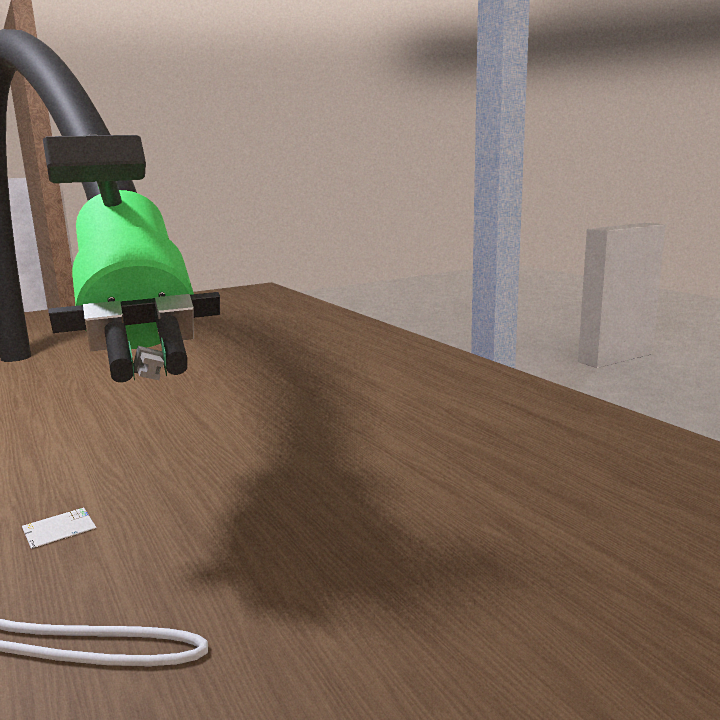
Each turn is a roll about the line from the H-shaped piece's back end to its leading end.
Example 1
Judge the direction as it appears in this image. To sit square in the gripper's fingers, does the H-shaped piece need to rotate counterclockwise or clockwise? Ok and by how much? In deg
counterclockwise, 21°

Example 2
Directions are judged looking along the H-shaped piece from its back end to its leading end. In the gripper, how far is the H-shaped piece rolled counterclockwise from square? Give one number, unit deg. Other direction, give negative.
21
